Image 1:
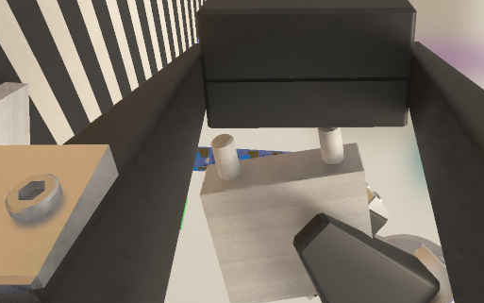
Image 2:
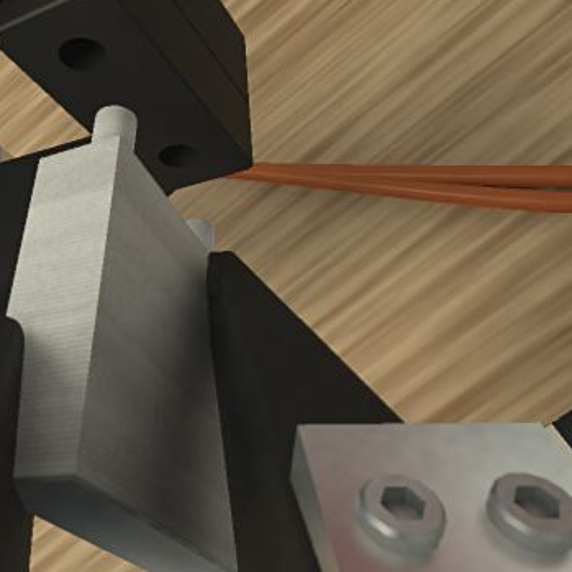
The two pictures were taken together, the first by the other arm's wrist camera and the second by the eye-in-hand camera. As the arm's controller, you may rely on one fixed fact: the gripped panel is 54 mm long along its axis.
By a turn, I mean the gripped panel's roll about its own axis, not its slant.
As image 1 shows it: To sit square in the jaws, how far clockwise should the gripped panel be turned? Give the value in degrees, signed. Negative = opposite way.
-28
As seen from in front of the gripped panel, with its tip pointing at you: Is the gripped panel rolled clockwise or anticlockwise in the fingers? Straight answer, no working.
Clockwise
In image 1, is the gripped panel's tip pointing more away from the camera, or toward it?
Toward
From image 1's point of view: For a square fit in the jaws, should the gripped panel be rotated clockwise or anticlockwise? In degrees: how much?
Anticlockwise, 28°
